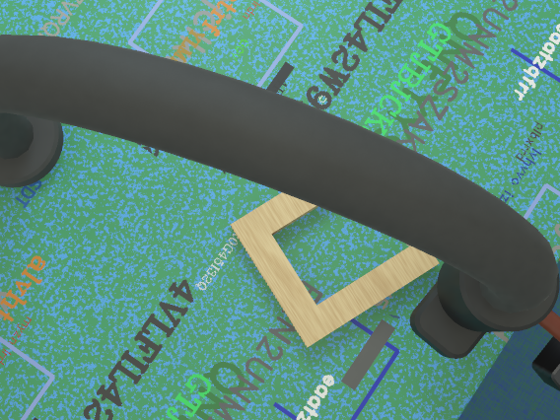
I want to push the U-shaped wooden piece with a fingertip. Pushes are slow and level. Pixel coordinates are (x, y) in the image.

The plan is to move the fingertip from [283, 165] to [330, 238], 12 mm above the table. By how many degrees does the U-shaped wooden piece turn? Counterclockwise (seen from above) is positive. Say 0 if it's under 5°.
-8
